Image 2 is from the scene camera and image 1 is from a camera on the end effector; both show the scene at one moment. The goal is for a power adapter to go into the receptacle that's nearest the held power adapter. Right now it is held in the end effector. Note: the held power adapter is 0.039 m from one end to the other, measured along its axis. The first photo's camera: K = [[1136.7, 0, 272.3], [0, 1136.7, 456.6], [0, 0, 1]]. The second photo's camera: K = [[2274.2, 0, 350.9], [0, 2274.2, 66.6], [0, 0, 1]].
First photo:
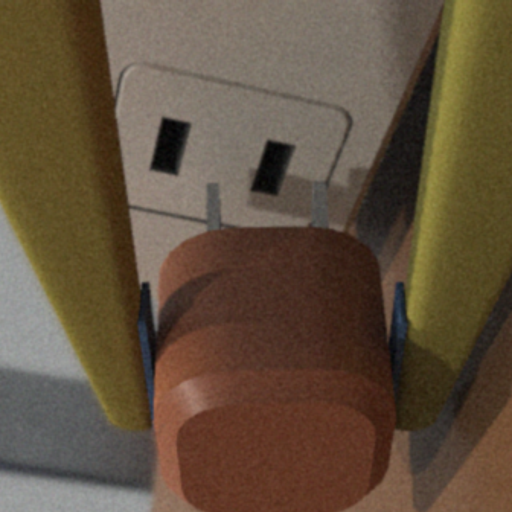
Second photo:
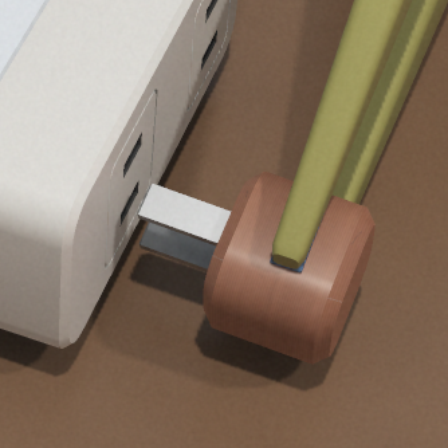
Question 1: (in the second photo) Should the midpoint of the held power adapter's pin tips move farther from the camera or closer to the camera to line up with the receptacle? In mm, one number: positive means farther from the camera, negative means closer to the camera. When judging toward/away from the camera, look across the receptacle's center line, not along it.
-3.6
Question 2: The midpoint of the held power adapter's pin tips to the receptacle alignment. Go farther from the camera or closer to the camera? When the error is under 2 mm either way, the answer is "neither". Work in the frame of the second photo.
Closer
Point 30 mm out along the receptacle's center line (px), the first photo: (214, 349)
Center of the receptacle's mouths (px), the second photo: (131, 179)
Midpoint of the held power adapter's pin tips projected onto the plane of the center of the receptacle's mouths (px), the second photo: (125, 209)
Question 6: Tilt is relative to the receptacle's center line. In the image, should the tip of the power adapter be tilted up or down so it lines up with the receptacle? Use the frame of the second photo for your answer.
down
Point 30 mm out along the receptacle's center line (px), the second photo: (295, 232)
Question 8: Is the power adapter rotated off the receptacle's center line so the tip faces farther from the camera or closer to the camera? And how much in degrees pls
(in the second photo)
Closer, 1°
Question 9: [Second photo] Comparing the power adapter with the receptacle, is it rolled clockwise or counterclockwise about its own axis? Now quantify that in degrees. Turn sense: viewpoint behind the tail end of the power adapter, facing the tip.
Counterclockwise, 15°
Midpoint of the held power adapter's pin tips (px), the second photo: (144, 215)
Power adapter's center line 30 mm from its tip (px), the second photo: (306, 273)
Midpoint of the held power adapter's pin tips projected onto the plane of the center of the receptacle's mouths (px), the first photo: (266, 179)
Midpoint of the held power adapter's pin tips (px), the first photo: (265, 199)
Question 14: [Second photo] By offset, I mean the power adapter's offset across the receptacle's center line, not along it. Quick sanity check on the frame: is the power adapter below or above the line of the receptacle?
Below
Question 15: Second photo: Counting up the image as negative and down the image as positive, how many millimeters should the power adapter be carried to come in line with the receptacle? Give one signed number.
-5.2 mm
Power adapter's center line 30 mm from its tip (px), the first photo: (273, 398)
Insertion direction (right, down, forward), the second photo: [-0.95, -0.29, 0.13]
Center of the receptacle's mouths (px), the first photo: (221, 158)
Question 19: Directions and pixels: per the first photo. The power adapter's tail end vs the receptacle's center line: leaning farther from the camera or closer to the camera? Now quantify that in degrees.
Farther, 1°
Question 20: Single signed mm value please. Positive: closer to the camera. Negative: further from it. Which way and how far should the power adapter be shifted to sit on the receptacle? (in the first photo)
3.2
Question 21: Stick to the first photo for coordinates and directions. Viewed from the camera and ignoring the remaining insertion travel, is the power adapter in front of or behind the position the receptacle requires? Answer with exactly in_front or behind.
behind
